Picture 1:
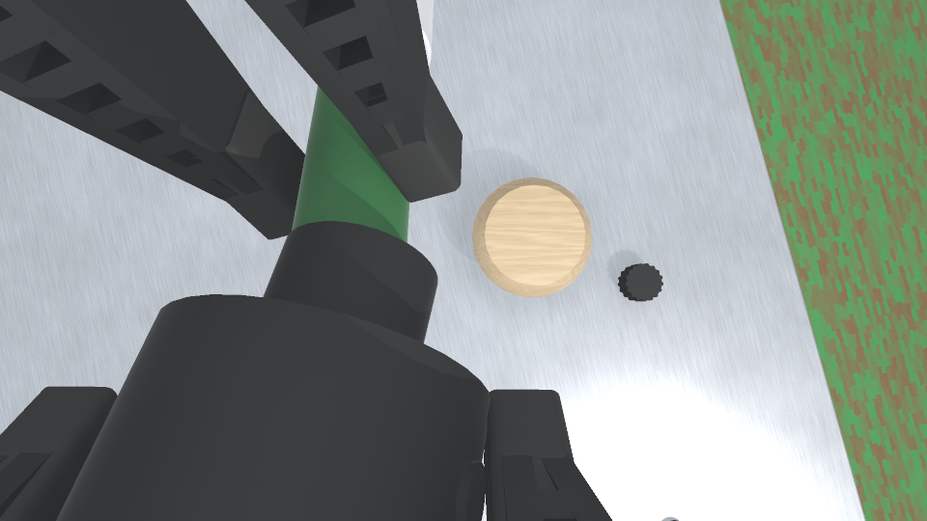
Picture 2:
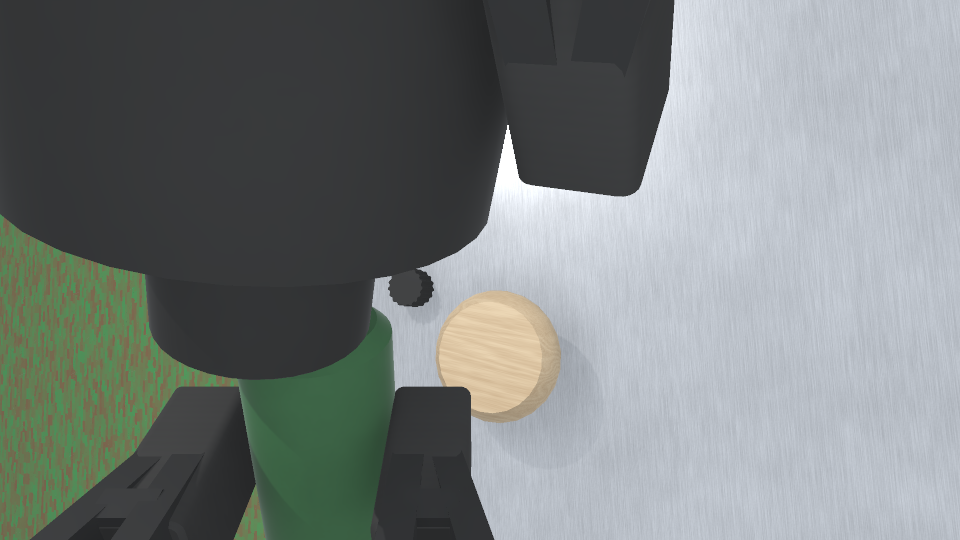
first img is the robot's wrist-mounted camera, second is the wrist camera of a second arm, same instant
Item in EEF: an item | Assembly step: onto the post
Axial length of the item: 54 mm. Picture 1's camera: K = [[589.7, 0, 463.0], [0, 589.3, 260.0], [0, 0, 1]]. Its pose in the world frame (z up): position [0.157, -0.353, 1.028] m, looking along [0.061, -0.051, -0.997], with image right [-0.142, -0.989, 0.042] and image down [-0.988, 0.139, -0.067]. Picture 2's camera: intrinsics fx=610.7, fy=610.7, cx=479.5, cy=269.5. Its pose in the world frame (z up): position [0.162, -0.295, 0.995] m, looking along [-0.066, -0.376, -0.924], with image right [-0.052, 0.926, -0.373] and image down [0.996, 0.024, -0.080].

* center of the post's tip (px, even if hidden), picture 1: (347, 265)
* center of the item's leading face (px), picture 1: (362, 264)
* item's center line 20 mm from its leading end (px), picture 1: (322, 394)
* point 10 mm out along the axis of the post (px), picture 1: (340, 323)
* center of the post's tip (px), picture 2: (312, 322)
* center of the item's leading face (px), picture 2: (265, 315)
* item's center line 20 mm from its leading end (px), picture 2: (270, 142)
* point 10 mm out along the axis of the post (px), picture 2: (304, 242)
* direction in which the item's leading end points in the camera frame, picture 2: [-0.18, 0.87, 0.46]
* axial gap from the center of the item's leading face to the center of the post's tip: 2 mm
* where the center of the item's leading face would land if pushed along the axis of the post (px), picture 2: (268, 332)
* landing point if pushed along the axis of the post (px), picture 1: (364, 252)
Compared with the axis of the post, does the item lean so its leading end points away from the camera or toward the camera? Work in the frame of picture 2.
away
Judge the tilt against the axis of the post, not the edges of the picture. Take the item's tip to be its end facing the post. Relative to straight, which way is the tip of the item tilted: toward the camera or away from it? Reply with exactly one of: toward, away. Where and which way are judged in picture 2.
away
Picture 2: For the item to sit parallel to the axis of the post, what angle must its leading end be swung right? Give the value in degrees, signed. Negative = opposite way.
8
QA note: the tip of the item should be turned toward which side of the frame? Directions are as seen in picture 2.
Right
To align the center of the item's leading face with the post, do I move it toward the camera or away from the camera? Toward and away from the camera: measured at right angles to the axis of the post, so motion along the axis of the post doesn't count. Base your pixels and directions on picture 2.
away
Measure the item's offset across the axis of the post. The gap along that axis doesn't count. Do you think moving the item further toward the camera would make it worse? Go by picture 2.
Yes
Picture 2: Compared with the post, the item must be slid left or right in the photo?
Right
